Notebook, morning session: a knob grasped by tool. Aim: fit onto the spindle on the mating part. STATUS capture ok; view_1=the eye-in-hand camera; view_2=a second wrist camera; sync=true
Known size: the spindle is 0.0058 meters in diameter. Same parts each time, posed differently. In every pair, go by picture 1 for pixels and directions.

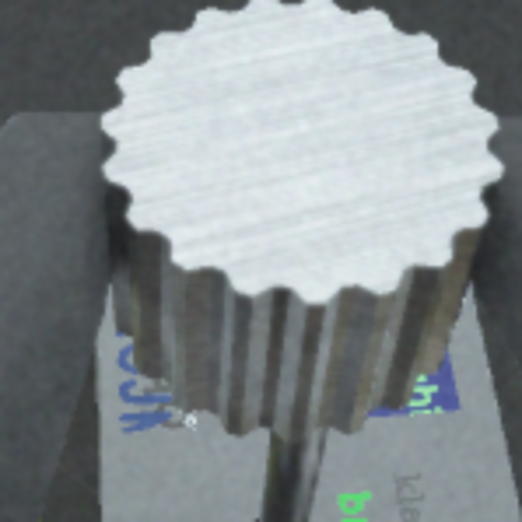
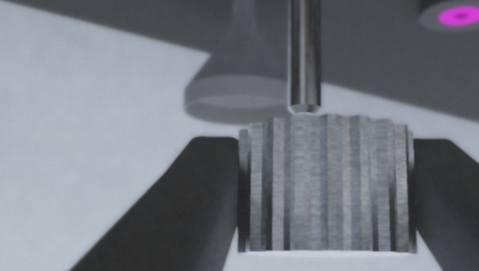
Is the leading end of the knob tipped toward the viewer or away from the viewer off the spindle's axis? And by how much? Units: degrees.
0 degrees
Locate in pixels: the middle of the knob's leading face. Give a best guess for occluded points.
(285, 288)
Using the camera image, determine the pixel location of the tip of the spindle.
(320, 302)
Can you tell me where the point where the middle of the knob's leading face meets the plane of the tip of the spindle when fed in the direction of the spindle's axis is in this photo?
(282, 314)
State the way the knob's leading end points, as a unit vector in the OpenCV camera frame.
[-0.02, 0.66, 0.75]

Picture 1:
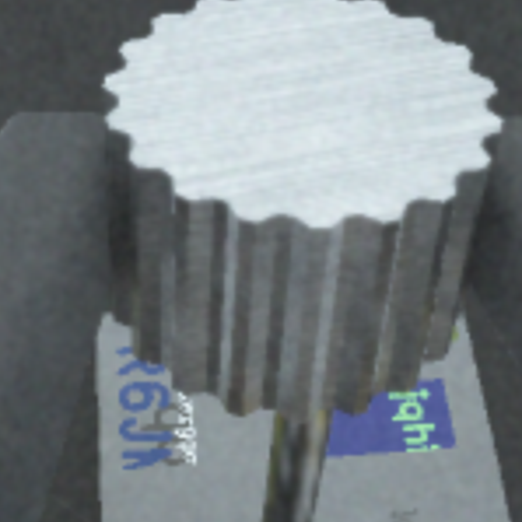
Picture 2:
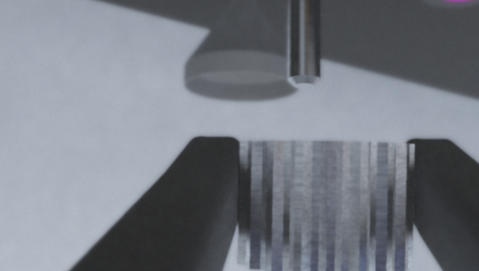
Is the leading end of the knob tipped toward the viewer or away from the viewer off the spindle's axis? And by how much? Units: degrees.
9 degrees toward
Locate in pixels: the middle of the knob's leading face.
(286, 286)
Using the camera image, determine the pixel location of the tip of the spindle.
(315, 333)
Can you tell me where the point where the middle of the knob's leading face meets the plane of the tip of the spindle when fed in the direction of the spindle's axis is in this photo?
(278, 356)
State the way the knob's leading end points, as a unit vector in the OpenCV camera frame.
[-0.03, 0.79, 0.62]

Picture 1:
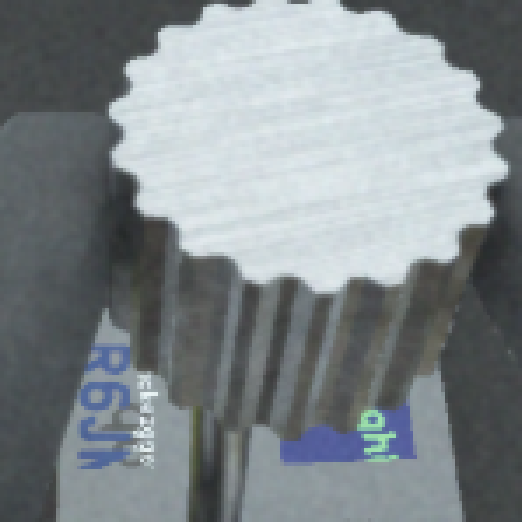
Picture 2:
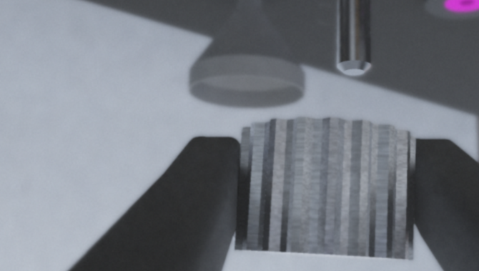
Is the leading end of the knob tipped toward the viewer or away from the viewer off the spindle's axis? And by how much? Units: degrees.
1 degree toward
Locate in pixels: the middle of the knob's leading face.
(280, 288)
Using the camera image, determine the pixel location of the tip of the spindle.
(225, 379)
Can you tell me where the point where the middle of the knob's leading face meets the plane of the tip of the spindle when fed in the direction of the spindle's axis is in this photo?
(272, 355)
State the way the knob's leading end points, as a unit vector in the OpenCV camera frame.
[-0.06, 0.68, 0.73]

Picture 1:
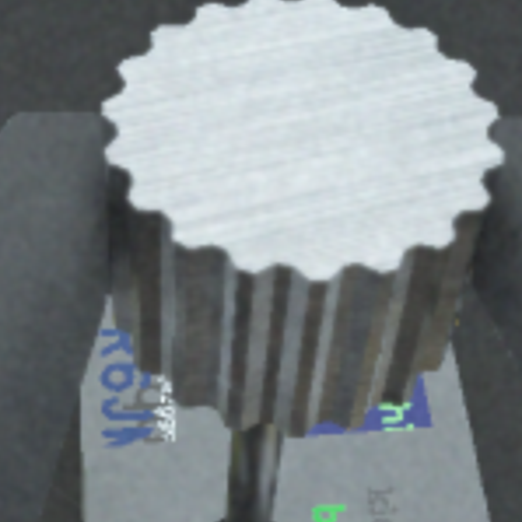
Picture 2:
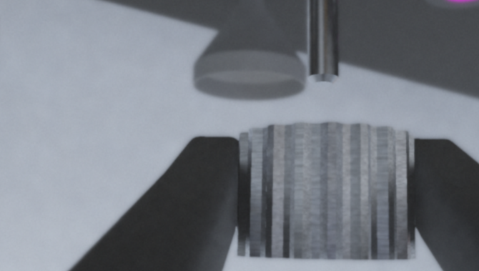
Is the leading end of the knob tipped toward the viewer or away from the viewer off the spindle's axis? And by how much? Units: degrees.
1 degree toward
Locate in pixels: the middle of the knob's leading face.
(284, 288)
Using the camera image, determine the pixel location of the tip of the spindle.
(271, 295)
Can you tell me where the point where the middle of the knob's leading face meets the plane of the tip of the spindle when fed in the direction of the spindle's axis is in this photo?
(276, 363)
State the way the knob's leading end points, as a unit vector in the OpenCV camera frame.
[-0.02, 0.70, 0.71]

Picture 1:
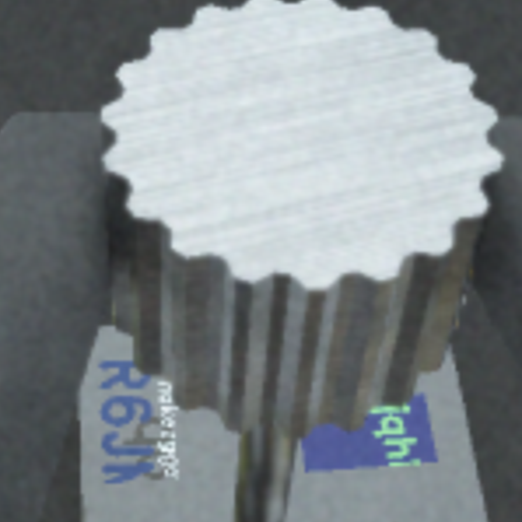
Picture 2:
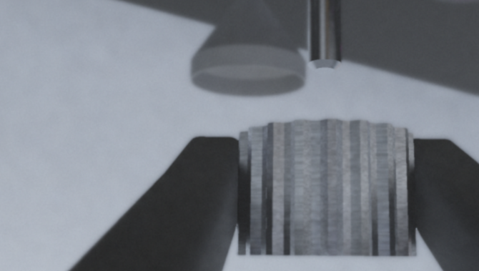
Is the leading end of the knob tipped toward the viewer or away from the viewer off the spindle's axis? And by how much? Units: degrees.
0 degrees
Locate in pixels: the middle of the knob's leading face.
(285, 288)
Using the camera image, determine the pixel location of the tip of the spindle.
(277, 364)
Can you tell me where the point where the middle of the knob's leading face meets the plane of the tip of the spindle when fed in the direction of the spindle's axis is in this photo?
(277, 364)
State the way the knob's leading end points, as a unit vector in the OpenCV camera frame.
[-0.02, 0.68, 0.73]
